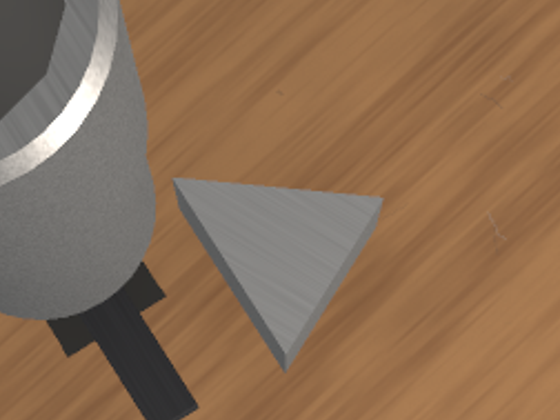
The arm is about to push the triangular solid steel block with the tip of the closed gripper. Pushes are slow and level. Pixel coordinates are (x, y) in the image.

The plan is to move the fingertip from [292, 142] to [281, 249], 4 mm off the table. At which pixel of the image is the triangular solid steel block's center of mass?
[280, 256]

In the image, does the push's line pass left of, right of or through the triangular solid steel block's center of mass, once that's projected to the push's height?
Through it

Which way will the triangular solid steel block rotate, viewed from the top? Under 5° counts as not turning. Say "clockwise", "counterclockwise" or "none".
none
